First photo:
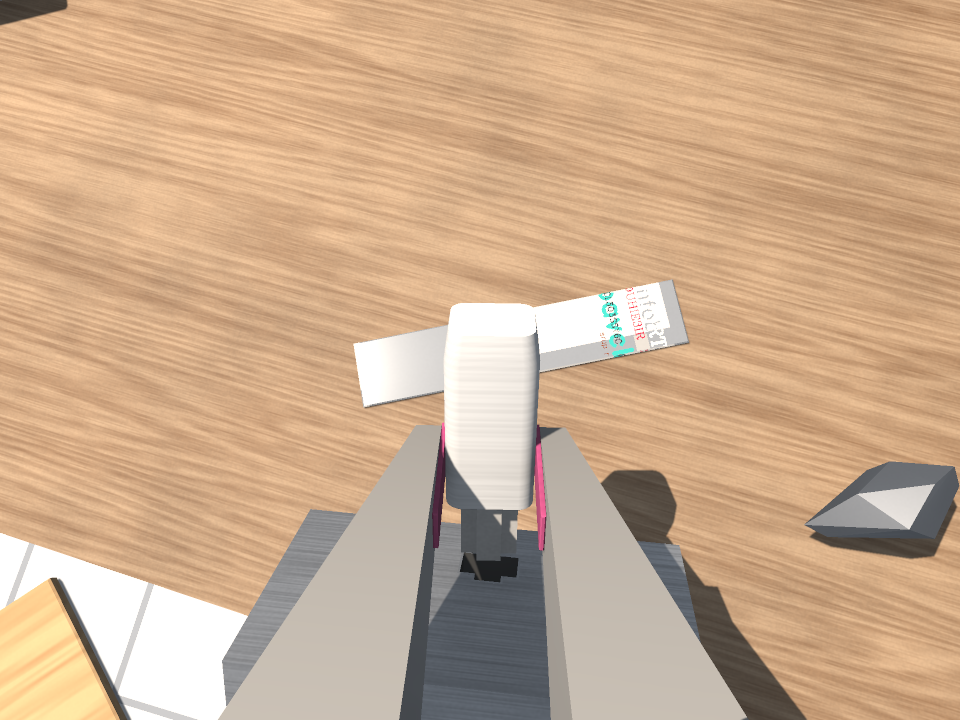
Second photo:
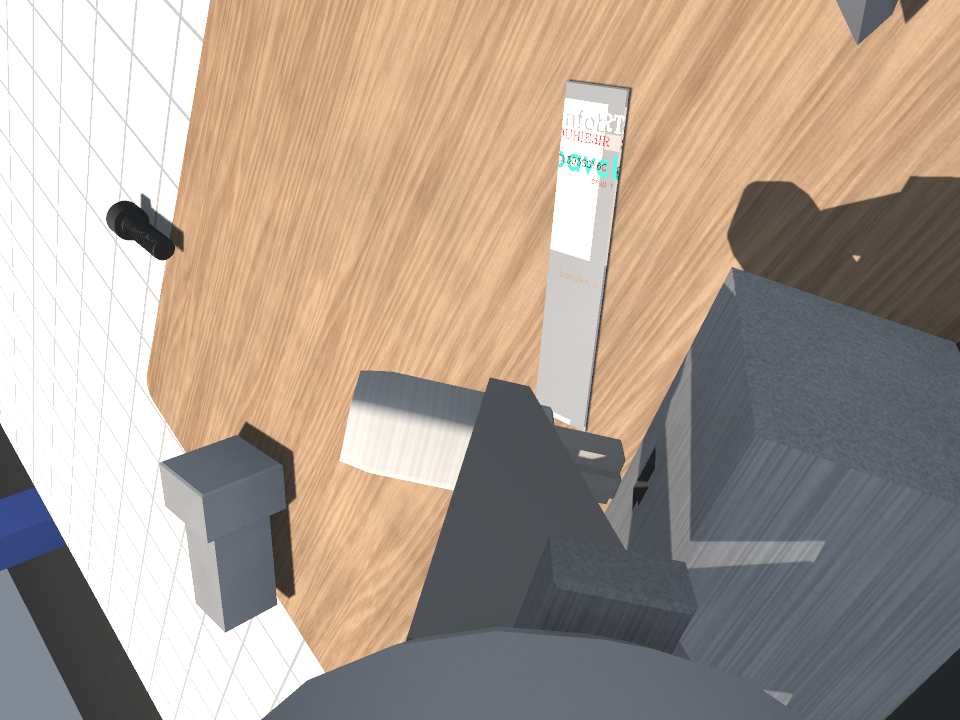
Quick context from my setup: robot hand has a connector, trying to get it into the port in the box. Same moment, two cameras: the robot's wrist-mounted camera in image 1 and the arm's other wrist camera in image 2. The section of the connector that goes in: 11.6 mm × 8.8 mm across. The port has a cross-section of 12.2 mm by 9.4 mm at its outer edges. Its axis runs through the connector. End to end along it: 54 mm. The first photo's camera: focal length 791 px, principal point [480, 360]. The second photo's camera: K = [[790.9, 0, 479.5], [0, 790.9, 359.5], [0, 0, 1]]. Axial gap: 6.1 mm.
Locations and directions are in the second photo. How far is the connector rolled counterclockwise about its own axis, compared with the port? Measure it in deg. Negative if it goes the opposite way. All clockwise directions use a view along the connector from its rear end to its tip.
5.3
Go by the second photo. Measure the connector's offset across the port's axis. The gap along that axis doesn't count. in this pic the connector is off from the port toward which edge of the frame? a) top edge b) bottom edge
b
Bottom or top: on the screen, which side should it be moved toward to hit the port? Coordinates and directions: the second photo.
top
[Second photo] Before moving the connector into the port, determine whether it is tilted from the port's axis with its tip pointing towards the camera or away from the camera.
Away
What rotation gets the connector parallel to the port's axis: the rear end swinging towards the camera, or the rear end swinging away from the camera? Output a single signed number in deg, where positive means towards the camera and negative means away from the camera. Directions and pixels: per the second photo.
-6.6
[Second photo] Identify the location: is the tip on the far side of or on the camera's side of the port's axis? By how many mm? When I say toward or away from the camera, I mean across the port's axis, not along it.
Camera's side, 0.3 mm
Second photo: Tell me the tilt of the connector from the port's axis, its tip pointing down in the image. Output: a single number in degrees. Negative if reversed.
-6.6
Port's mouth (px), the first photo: [489, 564]
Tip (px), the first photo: [488, 542]
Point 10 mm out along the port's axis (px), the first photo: [491, 525]
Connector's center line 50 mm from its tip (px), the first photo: [492, 337]
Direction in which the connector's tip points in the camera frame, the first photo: [-0.01, 0.86, 0.50]
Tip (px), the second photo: [614, 472]
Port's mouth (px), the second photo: [643, 478]
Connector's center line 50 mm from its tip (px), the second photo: [369, 419]
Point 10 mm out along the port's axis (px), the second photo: [596, 462]
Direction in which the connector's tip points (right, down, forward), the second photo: [0.97, 0.22, 0.10]
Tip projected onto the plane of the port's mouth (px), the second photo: [643, 482]
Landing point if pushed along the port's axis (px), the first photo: [487, 566]
